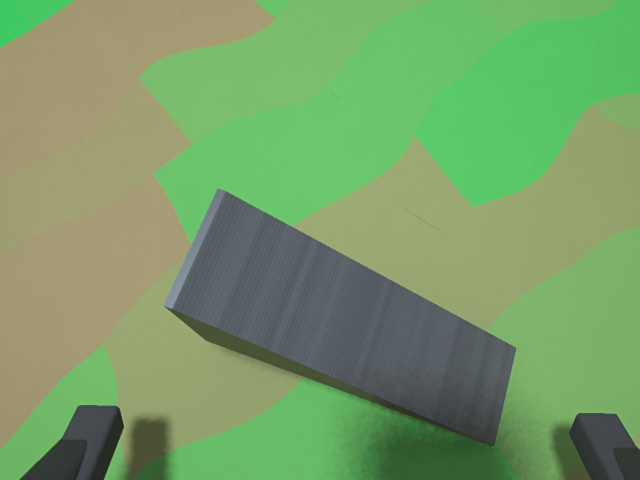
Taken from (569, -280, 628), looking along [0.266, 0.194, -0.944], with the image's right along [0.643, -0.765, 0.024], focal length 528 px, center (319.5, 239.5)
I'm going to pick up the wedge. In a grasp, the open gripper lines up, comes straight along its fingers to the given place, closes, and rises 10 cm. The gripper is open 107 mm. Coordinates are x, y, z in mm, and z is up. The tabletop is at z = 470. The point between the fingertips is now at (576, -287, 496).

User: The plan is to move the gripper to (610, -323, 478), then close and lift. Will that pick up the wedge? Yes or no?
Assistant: No

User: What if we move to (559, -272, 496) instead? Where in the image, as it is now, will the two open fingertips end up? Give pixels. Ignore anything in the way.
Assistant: (23, 431) and (479, 438)

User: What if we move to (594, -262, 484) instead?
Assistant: (121, 302) and (506, 310)
